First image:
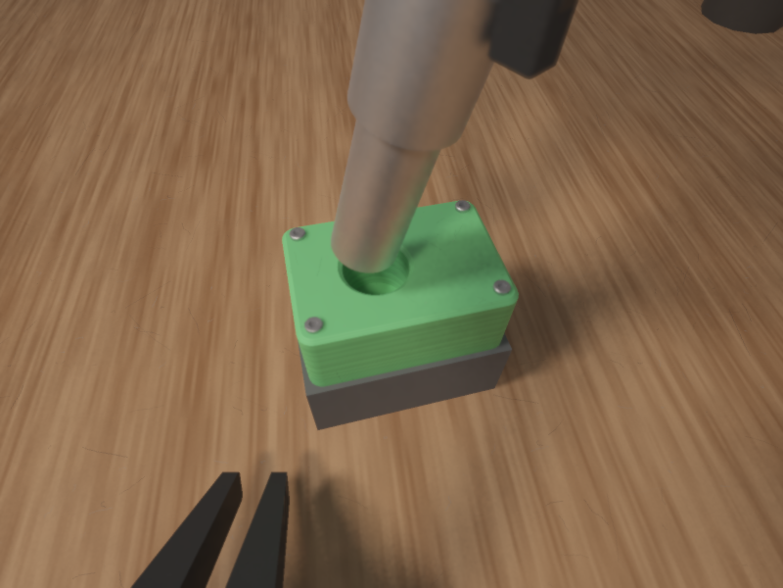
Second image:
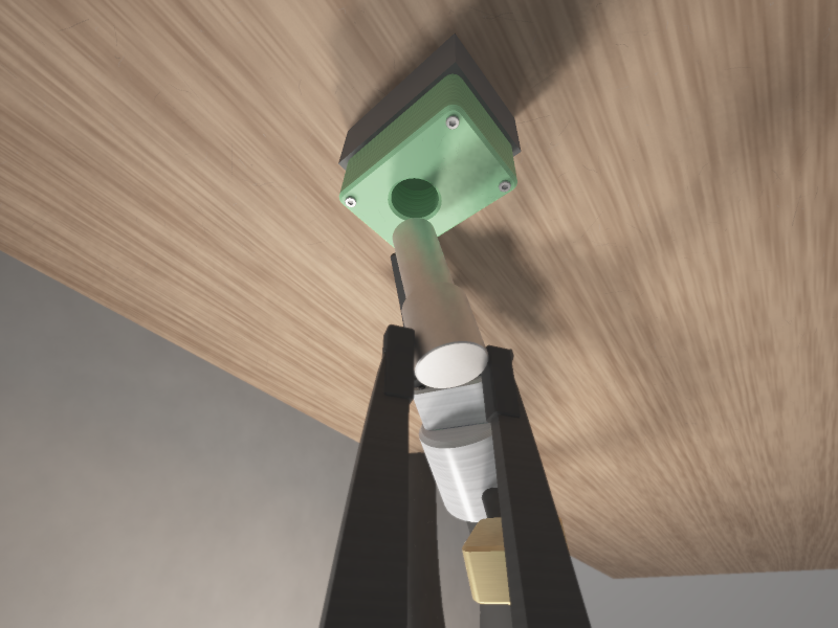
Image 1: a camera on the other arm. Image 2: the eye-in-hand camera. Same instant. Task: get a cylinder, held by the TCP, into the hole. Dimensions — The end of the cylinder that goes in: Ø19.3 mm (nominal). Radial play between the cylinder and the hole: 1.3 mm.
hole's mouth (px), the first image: [375, 265]
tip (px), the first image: [364, 245]
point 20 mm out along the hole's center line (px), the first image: [374, 219]
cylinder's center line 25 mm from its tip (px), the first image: [385, 179]
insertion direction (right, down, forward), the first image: [-0.02, 0.59, 0.81]
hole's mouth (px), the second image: [414, 200]
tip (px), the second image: [413, 236]
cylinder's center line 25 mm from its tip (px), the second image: [424, 273]
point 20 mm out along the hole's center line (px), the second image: [412, 229]
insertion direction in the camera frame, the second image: [0.04, -0.78, 0.63]
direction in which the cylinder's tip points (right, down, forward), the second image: [-0.18, -0.72, 0.67]
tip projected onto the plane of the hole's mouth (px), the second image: [415, 213]
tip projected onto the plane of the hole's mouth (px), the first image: [366, 280]
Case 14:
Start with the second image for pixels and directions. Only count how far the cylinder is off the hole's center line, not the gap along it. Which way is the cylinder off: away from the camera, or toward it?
away
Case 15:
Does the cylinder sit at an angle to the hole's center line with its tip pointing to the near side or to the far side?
far side
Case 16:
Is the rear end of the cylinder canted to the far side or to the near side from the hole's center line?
near side
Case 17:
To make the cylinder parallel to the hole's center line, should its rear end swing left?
yes
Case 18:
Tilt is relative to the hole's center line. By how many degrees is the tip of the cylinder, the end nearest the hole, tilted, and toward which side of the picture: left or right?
13° to the left
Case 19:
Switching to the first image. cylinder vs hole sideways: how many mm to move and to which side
3 mm, right
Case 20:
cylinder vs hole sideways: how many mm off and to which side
3 mm, left
